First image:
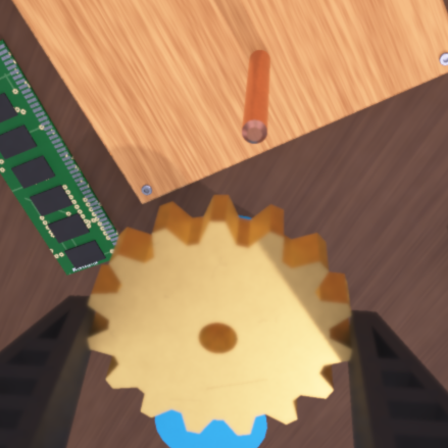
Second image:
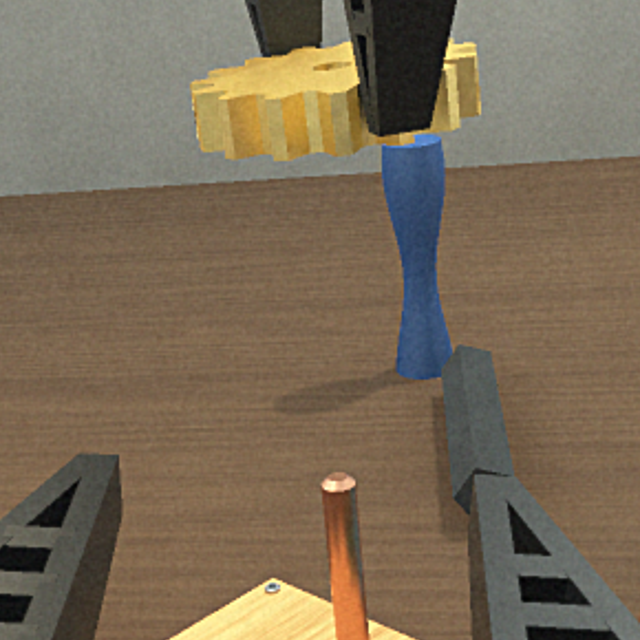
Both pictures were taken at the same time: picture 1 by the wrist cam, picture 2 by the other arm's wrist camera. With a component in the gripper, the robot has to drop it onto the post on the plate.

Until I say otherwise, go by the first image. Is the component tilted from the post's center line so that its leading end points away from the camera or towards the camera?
Away
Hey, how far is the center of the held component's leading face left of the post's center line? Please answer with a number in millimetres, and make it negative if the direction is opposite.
4.1
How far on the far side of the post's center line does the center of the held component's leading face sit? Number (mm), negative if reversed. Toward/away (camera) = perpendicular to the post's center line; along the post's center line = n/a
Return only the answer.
5.4
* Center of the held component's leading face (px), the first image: (221, 307)
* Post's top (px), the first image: (254, 134)
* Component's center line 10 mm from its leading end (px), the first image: (218, 336)
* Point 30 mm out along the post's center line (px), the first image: (250, 185)
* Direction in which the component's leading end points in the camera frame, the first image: [0.08, -0.53, 0.84]
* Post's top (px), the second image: (337, 476)
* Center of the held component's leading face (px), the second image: (338, 123)
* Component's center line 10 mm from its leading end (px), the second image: (332, 68)
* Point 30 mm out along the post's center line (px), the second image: (325, 342)
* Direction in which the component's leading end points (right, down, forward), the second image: [0.14, 0.91, 0.39]
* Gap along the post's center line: 73.6 mm
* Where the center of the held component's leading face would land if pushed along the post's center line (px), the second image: (368, 479)
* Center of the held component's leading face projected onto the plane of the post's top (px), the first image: (238, 150)
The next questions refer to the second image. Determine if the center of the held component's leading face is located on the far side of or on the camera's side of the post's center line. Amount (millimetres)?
2.6 mm to the camera's side
